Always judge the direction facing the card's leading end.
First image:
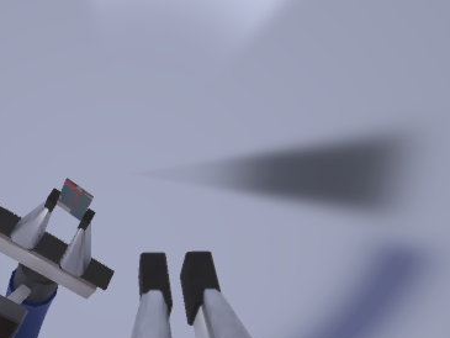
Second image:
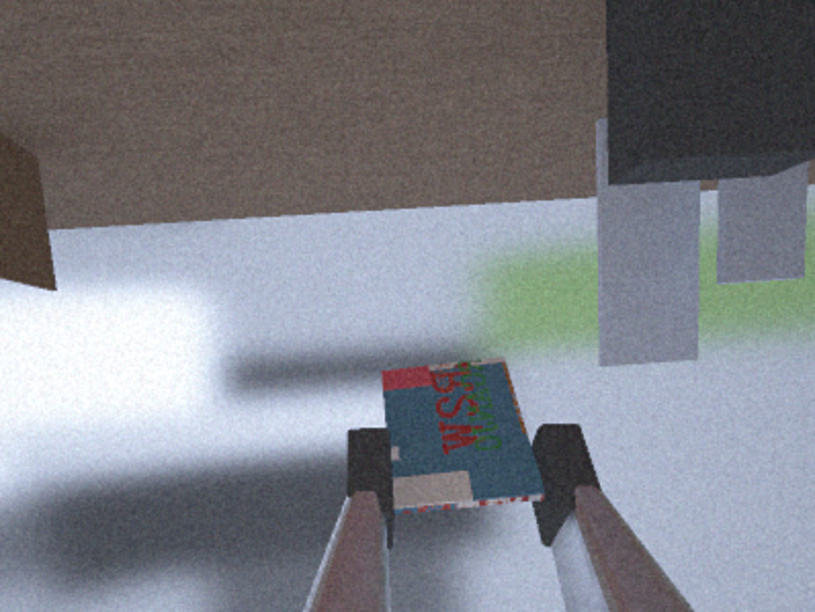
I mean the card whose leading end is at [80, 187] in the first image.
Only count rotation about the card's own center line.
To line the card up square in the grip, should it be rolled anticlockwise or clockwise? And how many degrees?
6° anticlockwise
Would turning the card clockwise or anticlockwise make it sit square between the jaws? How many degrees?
6° anticlockwise
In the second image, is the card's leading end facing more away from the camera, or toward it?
Away
